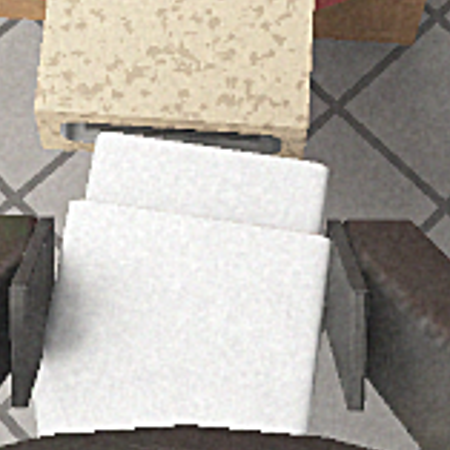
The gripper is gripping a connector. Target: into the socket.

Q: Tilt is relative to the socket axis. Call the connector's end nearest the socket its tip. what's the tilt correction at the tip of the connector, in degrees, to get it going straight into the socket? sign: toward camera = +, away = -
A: -3°
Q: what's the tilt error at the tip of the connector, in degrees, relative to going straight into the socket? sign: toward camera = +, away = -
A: +3°
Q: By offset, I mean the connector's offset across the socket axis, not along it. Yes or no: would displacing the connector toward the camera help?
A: No
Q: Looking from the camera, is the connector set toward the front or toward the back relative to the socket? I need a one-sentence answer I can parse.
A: It is set toward the front.
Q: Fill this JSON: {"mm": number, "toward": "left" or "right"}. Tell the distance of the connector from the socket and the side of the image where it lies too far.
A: {"mm": 5.7, "toward": "right"}
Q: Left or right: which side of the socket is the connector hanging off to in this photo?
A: right
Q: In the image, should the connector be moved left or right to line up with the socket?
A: Left
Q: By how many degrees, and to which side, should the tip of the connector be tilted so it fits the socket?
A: 5° to the left
